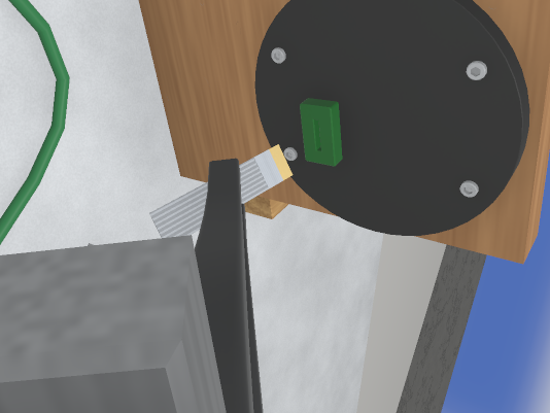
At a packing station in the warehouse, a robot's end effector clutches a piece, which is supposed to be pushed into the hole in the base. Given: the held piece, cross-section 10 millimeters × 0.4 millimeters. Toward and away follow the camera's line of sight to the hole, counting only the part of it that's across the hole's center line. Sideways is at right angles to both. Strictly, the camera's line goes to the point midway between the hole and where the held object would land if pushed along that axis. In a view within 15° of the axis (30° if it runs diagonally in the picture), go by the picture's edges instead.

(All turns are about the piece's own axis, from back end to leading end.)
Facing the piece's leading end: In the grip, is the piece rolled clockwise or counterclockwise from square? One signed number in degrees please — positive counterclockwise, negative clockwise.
-29
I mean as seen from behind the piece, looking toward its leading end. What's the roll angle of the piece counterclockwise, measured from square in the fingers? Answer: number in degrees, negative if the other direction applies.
29
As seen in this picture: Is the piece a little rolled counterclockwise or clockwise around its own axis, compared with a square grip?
Counterclockwise
